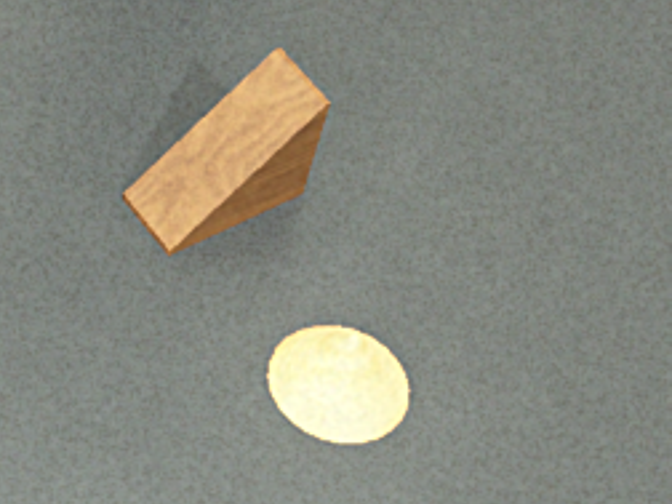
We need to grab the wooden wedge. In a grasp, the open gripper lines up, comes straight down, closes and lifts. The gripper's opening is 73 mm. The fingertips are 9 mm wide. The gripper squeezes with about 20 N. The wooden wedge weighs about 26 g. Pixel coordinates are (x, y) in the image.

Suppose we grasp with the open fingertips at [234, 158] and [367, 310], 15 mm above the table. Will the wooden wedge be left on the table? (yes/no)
yes
